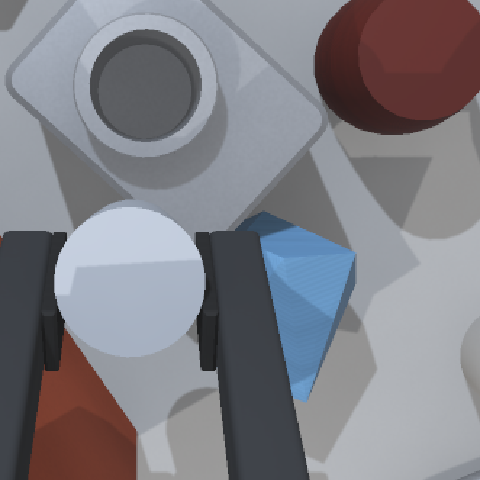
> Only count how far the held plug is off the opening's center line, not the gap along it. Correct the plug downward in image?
No

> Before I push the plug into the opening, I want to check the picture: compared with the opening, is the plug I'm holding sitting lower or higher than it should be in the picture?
lower

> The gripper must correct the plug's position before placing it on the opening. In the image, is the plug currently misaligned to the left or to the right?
To the left

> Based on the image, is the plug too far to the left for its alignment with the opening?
Yes

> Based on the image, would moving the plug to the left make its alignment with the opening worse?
Yes
